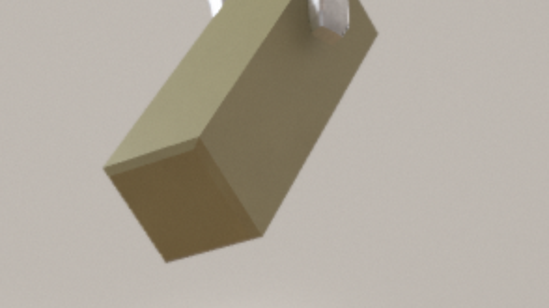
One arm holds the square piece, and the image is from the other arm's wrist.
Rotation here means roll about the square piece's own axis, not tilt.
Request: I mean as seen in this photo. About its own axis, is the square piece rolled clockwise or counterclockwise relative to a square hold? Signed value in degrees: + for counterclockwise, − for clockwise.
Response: -16.3
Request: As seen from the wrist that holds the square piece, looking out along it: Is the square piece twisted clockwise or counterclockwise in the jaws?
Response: counterclockwise
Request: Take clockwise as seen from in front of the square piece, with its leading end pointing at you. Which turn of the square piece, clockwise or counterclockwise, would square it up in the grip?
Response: counterclockwise
